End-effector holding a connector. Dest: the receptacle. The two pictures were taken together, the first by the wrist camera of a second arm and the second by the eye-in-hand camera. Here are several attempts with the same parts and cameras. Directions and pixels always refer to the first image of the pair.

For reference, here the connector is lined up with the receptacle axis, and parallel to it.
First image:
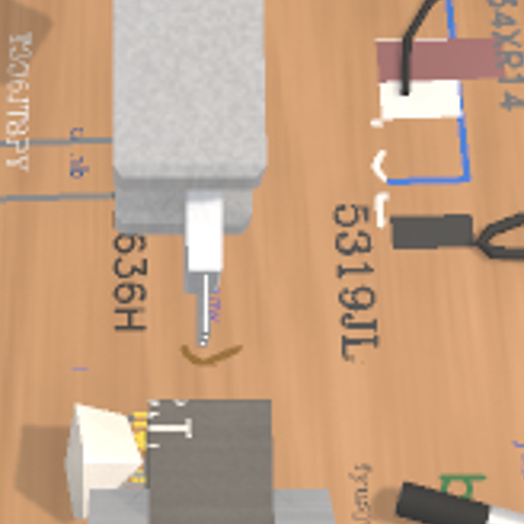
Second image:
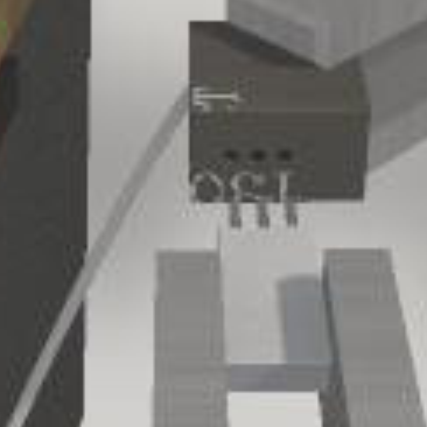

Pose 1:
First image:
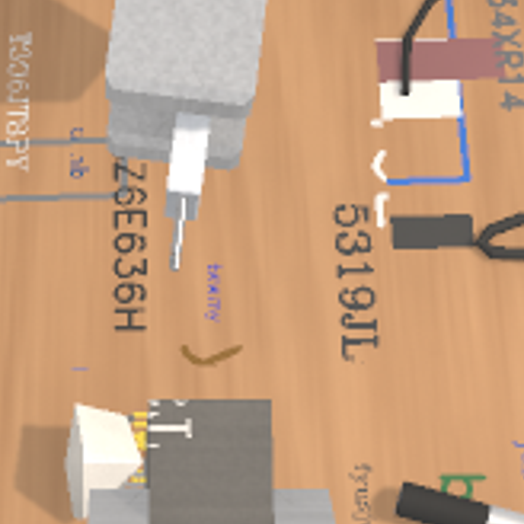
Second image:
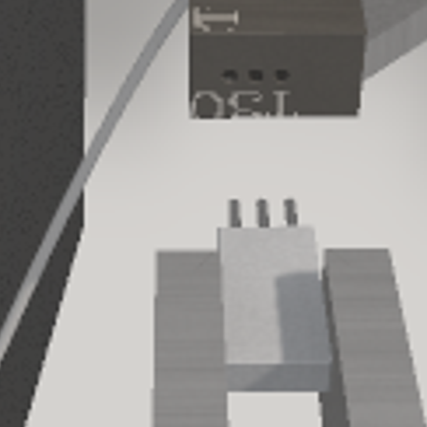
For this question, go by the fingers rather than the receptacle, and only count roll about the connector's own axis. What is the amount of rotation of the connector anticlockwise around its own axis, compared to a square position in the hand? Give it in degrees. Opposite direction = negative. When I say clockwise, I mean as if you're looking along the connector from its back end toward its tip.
0

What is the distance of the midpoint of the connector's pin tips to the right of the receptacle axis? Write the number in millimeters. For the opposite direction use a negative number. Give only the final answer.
-3.7

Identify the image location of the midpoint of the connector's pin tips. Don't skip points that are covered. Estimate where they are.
[174, 262]

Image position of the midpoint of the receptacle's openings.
[204, 418]

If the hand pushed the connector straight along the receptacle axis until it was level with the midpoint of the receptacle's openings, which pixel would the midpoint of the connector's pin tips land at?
[175, 418]

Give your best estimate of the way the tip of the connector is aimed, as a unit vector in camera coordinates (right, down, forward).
[-0.13, 0.97, -0.19]

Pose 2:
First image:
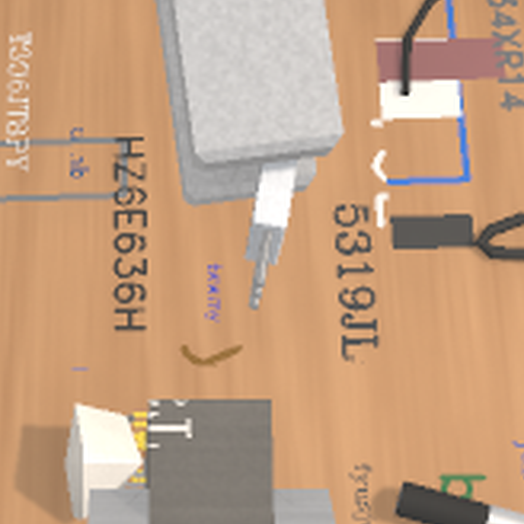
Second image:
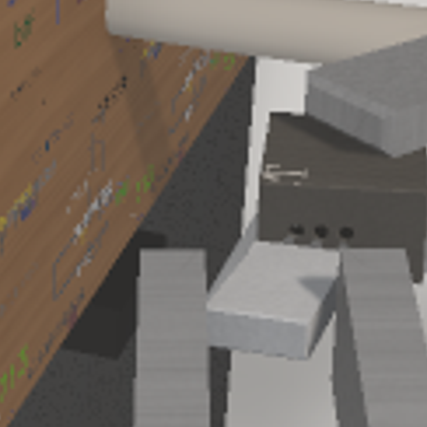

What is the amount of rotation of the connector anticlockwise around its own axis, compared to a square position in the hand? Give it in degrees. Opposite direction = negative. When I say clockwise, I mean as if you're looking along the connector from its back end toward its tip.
-3

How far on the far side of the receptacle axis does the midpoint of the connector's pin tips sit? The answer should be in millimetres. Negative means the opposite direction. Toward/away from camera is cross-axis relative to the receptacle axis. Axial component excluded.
0.9

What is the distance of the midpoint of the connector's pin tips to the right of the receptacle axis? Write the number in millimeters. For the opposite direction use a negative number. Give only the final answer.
7.1

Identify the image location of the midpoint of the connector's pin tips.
[256, 296]

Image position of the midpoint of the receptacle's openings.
[204, 418]

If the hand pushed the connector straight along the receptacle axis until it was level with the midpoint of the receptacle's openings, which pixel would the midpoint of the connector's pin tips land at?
[258, 419]

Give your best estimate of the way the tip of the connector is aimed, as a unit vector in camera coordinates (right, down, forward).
[-0.18, 0.92, -0.36]
